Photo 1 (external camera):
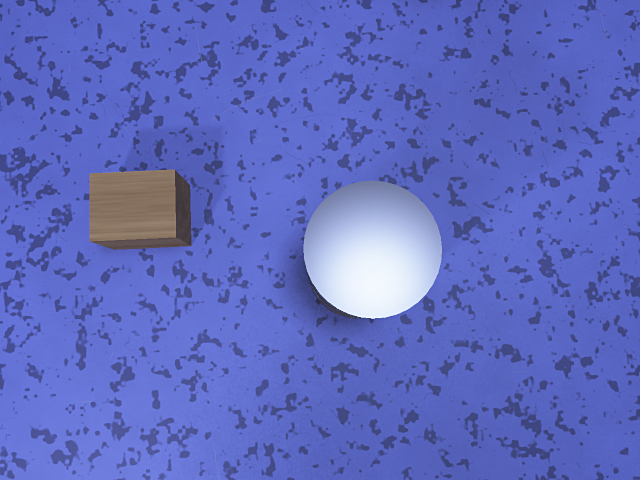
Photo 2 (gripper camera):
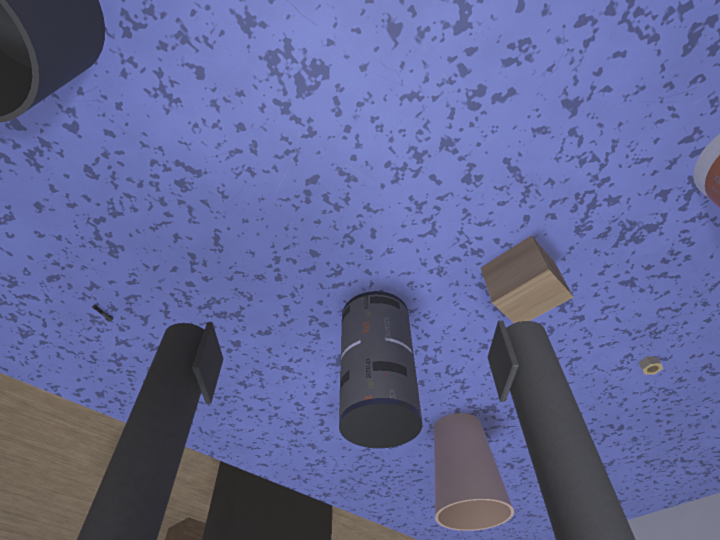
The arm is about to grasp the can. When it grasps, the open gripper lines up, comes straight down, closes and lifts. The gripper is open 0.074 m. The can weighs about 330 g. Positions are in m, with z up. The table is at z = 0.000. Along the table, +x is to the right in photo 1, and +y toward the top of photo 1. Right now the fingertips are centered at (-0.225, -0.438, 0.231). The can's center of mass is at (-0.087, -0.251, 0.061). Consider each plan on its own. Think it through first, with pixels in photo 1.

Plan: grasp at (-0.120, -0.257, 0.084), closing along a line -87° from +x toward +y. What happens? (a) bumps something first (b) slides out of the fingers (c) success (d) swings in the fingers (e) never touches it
Open fingertips: (302, 198) and (308, 336)
Their height above the table: 0.084 m
Way in: clear.
The fingers overlap it by 0.038 m from their tips.
They meet a corner or a slope.
That's too steep for friction to hold.
Answer: b

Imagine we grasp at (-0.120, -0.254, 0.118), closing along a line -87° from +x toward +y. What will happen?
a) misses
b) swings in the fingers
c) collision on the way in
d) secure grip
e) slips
Open fingertips: (300, 180) and (306, 333)
Their height above the table: 0.118 m
Way in: clear.
The fingers overlap it by 0.004 m from their tips.
They meet a corner or a slope.
That's too steep for friction to hold.
Answer: e

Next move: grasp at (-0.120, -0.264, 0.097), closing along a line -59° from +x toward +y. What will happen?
Open fingertips: (268, 217) and (343, 340)
Their height above the table: 0.097 m
Way in: clear.
The fingers overlap it by 0.025 m from their tips.
They meet a corner or a slope.
That's too steep for friction to hold.
Answer: It slips out as the fingers close.

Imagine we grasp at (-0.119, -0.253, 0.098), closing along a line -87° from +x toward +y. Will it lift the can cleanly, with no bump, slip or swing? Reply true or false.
Open fingertips: (302, 186) and (308, 330)
Their height above the table: 0.098 m
Way in: clear.
The fingers overlap it by 0.024 m from their tips.
They meet a corner or a slope.
That's too steep for friction to hold.
Answer: false

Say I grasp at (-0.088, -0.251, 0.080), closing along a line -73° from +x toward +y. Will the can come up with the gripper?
Open fingertips: (344, 192) and (385, 322)
Their height above the table: 0.080 m
Way in: clear.
The fingers overlap it by 0.042 m from their tips.
Width at the pads: 0.065 m
Once gripped, the pads press on it head-on.
Weight: about 330 g
Center of mass: (363, 260), 0.001 m horizontally from the middle of where it's gripped
The pads can hold that.
Answer: Yes

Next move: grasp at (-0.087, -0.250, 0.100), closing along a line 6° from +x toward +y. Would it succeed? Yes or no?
Open fingertips: (296, 259) and (440, 243)
Their height above the table: 0.100 m
Way in: clear.
The fingers overlap it by 0.022 m from their tips.
Width at the pads: 0.065 m
Once gripped, the pads press on it head-on.
Weight: about 330 g
Center of mass: (363, 260), 0.001 m horizontally from the middle of where it's gripped
The pads can hold that.
Answer: Yes

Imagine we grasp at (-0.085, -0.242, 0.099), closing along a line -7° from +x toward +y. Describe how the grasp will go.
Open fingertips: (302, 228) and (445, 244)
Their height above the table: 0.099 m
Way in: clear.
The fingers overlap it by 0.023 m from their tips.
Width at the pads: 0.065 m
Once gripped, the pads press on it head-on.
Weight: about 330 g
Center of mass: (363, 260), 0.009 m horizontally from the middle of where it's gripped
The pads can hold that.
Answer: It's held firmly, and lifts cleanly.
